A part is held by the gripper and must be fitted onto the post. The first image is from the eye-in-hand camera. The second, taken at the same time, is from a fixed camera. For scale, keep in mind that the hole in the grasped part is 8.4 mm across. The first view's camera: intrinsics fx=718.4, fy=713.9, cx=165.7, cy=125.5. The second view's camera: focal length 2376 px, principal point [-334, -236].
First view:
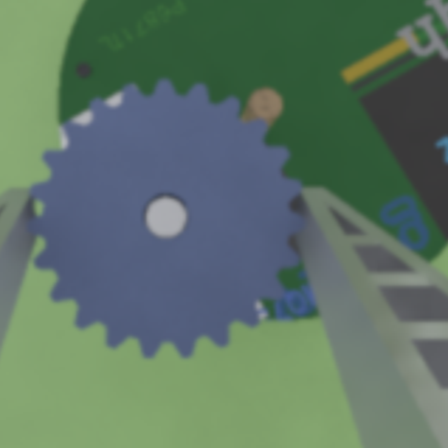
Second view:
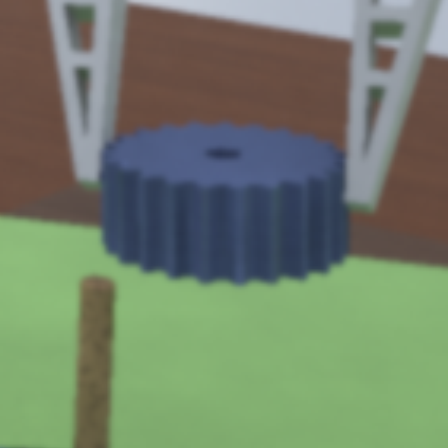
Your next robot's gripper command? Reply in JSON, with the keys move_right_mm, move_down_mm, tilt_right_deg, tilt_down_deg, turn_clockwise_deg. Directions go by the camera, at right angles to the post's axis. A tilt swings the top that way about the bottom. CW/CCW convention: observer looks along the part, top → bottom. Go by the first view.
{"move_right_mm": 22.0, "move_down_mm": -25.1, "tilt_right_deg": -3, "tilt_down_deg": 1, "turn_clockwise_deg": 0}
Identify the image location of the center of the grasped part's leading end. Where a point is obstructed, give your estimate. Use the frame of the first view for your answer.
[166, 217]
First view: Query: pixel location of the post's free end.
[265, 104]
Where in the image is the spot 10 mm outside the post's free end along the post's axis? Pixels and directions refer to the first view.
[269, 96]
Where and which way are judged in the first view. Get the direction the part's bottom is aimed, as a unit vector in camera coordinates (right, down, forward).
[0.00, 0.14, 0.99]
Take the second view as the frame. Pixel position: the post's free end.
[98, 280]
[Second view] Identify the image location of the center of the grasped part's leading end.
[224, 246]
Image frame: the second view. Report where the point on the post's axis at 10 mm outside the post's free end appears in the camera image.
[99, 233]
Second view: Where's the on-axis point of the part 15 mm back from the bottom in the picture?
[223, 178]
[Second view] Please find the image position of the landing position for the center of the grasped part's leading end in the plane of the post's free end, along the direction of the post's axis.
[223, 259]
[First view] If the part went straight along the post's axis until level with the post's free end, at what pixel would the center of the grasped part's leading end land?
[166, 217]
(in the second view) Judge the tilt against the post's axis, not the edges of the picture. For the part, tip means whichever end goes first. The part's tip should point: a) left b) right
a
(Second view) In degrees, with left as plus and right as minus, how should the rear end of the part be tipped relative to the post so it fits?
-3°
